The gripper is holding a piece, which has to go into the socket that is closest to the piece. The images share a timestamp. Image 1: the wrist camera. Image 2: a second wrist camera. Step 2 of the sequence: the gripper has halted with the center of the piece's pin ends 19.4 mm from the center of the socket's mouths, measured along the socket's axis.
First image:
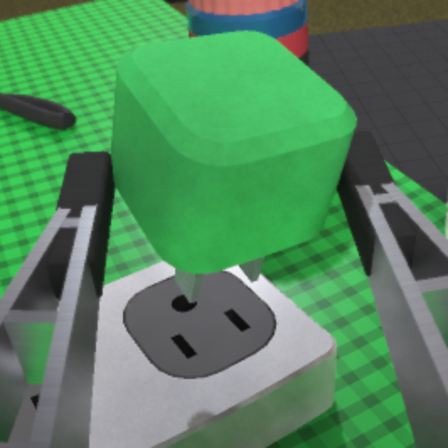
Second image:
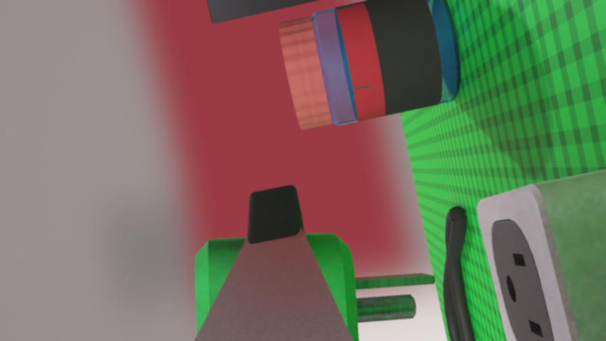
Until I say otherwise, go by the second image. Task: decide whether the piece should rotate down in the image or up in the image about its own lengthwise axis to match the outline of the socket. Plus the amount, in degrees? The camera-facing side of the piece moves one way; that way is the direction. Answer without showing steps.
up, 2°

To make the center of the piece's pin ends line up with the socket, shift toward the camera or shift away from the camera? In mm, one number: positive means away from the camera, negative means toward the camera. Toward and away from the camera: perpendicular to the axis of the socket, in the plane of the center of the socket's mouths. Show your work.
The second image: tip at (423, 310), socket at (519, 291)
The first image: tip at (202, 262), socket at (197, 318)
Let g be the gap along the axis, d the offset away from the second image's camera, and s the offset downward in the second image
s ≈ 0.1 mm
In the second image it looks 17.7 mm out along the axis: 0.97 g + 0.24 d = 17.7
In the first image it looks 2.5 mm across the axis (right is positive): -0.54 d - 0.84 s = 2.5
Solving: g = 19.4 mm, d = -4.8 mm
Answer: 4.8

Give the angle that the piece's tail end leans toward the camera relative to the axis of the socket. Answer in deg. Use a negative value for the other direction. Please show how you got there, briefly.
If it were straight, the piece would be seen about 85° from end-on
It's seen about 72° from end-on
Its tail end leans 85 - 72 = 13° toward the camera, so its tip points away from the camera
Answer: 13

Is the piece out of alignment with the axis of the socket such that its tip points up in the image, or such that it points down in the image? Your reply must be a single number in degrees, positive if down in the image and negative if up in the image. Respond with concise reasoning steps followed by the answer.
Tip at (423, 310)
10 mm back along its center line: (371, 314)
If it were straight, that would be at (370, 319)
The difference has a component of 5.6 px up in the image
At about 5.51 px/mm, that's 5.6 / 5.51 = 1.0 mm
Its tail end leans asin(1.0 / 10) = 6° that way, so its tip points down in the image
Answer: 6

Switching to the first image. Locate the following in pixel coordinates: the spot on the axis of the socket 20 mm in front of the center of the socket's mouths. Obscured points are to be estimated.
(187, 248)

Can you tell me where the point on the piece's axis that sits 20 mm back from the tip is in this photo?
(217, 184)

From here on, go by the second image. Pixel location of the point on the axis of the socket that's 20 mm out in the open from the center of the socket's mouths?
(417, 310)

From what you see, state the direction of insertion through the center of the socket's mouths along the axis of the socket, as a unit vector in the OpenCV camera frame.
[0.98, -0.20, -0.06]

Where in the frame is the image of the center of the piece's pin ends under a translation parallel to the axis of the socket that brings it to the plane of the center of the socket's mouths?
(525, 290)

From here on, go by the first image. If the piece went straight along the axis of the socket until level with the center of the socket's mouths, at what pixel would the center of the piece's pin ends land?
(211, 330)

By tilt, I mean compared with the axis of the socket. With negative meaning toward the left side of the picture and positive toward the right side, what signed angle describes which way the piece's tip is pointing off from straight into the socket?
-12°

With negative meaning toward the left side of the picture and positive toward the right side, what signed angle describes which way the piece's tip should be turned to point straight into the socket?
+12°
